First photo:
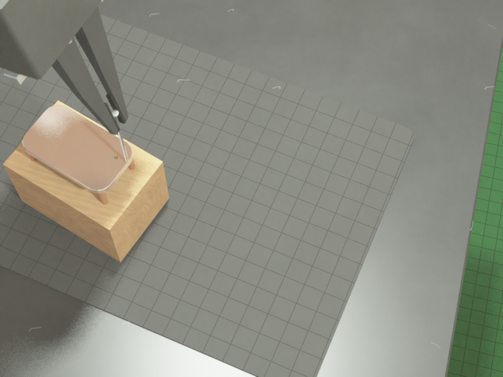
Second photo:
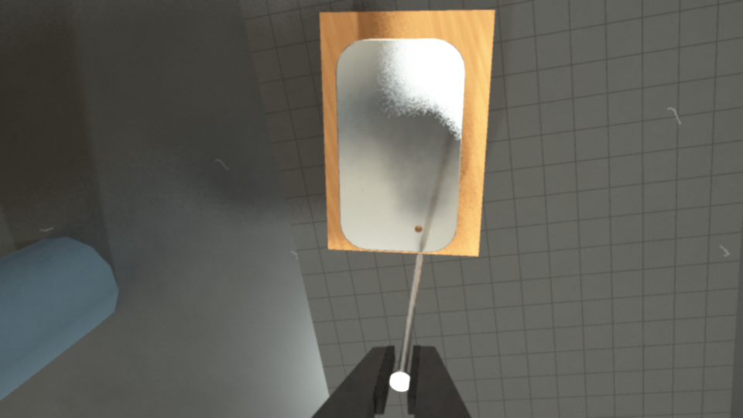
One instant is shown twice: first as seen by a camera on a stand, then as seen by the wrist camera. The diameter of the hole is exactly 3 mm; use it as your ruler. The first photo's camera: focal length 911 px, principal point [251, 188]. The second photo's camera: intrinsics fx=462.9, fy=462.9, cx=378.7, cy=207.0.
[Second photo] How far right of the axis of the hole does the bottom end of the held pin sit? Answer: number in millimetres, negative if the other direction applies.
+1.8

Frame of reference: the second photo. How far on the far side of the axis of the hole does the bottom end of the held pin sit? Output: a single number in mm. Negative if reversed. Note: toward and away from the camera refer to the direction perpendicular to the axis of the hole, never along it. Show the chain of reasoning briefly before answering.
The second photo: tip at [420, 253], hole at [418, 229]
The first photo: tip at [127, 162], hole at [116, 157]
Let g be the gap along the axis, d the offset away from the second photo's camera, and s the offset to the right in the second photo
s ≈ 1.8 mm
In the second photo it looks 9.5 mm out along the axis: 0.34 g + 0.94 d - 0.01 s = 9.5
In the first photo it looks -6.1 mm out along the axis: 0.49 g - 0.71 d + 0.51 s = -6.1
Solving: g = 0.2 mm, d = 10.0 mm
Answer: +10.0

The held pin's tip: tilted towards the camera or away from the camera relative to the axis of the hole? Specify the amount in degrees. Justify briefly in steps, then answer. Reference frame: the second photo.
If it were straight, the held pin would be seen about 23° from end-on
It's seen about 24° from end-on
Its tail end leans 24 - 23 = 1° away from the camera, so its tip points towards the camera
Answer: Towards, 1 deg

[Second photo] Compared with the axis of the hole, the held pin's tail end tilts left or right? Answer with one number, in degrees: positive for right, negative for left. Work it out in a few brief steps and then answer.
Tip at [420, 253]
50 mm back along its center line: [409, 321]
If it were straight, that would be at [414, 318]
The difference has a component of 3.9 px left
At about 3.38 px/mm, that's 3.9 / 3.38 = 1.2 mm
Its tail end leans asin(1.2 / 50) = 1° that way, so its tip points right
Answer: -1
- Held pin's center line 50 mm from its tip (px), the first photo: [119, 131]
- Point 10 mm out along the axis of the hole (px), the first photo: [114, 151]
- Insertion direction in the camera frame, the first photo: [0.00, 0.44, 0.90]
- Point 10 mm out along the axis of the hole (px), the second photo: [417, 238]
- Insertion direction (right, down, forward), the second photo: [0.12, -0.30, 0.95]
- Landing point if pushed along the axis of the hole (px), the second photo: [420, 253]
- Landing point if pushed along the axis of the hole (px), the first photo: [127, 163]
